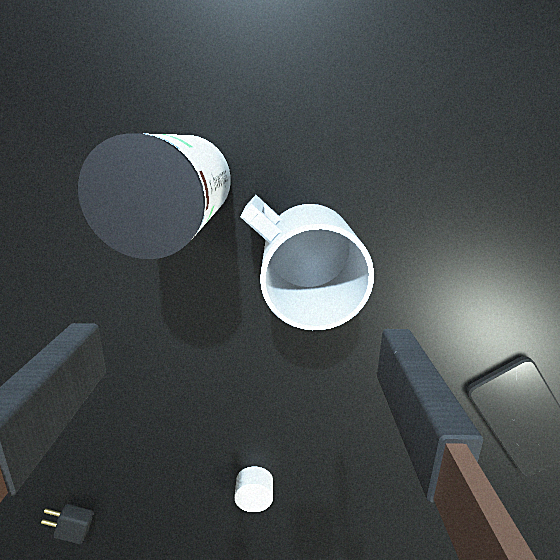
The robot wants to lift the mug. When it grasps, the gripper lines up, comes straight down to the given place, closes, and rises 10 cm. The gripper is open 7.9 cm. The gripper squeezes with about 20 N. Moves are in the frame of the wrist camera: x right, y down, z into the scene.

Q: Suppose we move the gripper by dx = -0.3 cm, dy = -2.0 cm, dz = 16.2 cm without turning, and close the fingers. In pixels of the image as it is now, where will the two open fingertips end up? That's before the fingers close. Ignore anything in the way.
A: [205, 279] and [315, 281]

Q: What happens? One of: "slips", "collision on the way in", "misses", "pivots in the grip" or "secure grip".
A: secure grip
